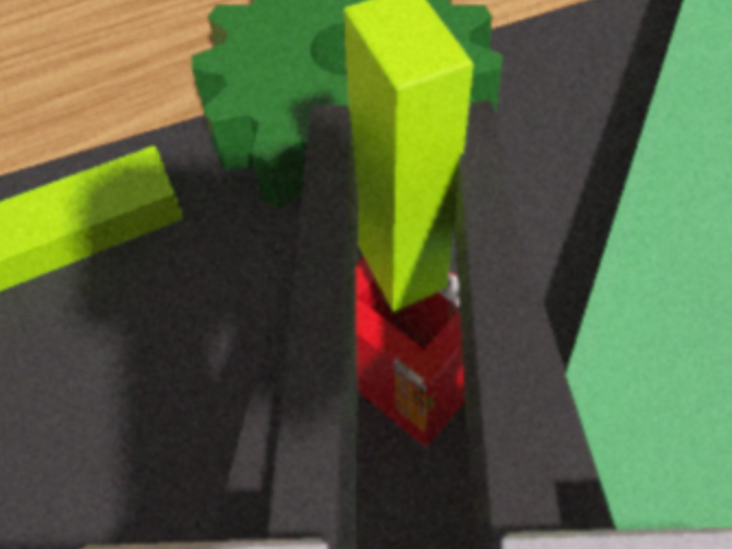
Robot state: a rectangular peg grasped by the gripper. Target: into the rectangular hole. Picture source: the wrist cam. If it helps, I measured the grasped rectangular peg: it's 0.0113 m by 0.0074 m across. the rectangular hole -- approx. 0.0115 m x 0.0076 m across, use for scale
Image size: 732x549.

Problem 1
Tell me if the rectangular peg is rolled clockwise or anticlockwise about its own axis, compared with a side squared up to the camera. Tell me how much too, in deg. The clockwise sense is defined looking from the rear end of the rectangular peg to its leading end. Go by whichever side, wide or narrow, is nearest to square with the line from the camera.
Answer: 28° anticlockwise
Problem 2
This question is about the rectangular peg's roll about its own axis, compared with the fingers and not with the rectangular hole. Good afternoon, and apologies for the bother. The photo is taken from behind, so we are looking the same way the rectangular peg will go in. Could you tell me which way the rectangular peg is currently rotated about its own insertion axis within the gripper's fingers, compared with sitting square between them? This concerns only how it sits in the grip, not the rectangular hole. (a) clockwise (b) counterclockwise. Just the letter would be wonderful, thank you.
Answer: b
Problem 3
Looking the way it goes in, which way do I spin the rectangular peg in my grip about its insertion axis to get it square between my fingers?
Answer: Clockwise
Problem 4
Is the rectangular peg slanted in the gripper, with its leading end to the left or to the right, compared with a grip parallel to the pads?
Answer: left
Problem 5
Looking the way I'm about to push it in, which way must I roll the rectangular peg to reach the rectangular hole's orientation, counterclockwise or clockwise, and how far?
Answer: Counterclockwise, 24°.
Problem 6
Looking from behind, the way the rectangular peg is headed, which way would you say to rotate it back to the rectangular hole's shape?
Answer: Counterclockwise.
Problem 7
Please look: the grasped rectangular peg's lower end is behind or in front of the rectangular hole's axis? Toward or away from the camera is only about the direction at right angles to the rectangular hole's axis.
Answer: behind
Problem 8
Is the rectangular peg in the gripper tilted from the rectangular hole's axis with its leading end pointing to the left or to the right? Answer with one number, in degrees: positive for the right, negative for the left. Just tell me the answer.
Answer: -2
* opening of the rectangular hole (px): (408, 302)
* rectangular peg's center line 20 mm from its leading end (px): (403, 166)
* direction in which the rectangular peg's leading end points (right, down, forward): [-0.02, 0.64, 0.77]
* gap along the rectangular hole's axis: 8.3 mm
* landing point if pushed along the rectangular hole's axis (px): (401, 295)
